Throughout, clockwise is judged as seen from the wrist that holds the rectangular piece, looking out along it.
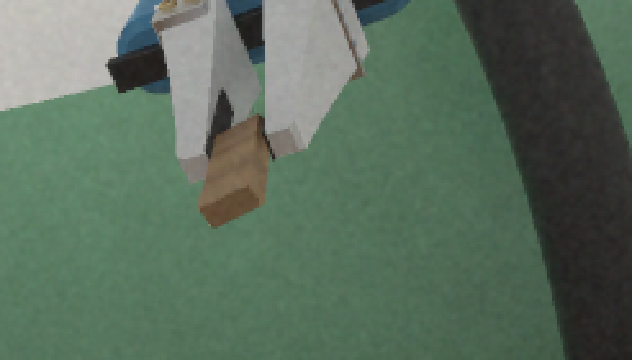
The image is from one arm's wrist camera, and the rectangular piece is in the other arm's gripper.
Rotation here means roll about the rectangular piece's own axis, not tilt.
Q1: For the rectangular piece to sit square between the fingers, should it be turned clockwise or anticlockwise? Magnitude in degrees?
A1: 11.1° anticlockwise
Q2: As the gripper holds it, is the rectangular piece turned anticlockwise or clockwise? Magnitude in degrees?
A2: 11.1° clockwise
